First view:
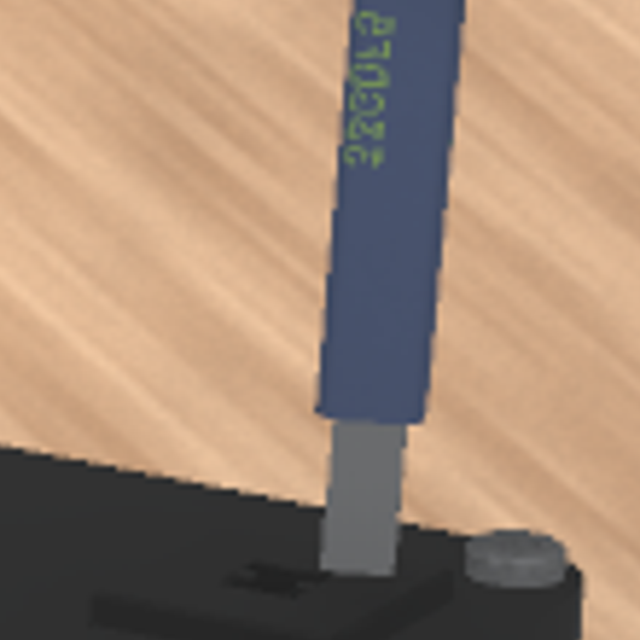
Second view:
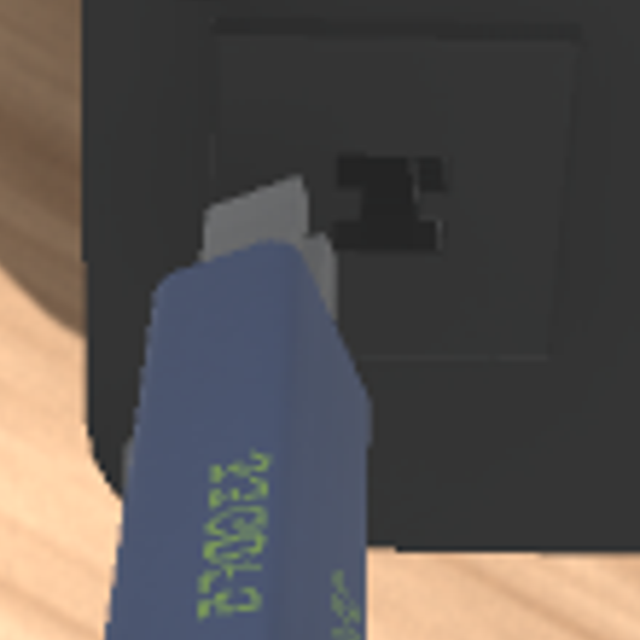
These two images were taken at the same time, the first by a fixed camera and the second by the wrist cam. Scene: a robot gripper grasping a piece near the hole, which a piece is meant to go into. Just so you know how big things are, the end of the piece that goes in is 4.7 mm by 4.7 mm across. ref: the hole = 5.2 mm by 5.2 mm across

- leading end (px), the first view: (358,561)
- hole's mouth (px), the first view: (275,579)
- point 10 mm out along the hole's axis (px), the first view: (283,436)
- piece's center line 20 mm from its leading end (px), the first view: (384,278)
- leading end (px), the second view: (271,230)
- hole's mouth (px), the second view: (389,206)
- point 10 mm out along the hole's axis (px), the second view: (398,310)
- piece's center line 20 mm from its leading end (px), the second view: (254,451)
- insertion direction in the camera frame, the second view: [0.00, -0.54, 0.84]
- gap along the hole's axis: 2 mm
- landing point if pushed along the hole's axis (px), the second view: (271,209)
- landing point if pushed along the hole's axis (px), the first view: (356,593)
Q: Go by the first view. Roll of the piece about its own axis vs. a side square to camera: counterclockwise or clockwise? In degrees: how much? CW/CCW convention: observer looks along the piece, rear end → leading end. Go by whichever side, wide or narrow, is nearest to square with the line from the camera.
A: Hard to tell from this view: somewhere between 6 deg clockwise and 32 deg counterclockwise. I'd look again from closer, or from another side.
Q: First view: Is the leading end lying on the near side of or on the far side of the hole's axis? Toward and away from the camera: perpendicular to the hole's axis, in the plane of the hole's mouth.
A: near side
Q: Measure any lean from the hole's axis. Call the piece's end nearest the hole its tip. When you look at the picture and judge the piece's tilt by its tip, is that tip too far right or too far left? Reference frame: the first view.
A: The tip is too far left.
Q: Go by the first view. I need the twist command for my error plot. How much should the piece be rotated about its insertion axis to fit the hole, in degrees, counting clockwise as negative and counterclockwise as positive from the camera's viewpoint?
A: -24°
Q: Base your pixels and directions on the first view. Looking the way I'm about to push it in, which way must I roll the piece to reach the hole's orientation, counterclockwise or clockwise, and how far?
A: Clockwise, 24°.
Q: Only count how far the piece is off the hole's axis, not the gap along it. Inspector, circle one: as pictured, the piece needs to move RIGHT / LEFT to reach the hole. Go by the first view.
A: Left
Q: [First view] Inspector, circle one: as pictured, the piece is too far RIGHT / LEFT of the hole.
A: Right
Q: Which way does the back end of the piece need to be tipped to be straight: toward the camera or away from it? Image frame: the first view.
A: The back end needs to be tipped away from the camera.
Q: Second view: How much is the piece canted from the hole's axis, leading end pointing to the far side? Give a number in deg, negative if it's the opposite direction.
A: 1
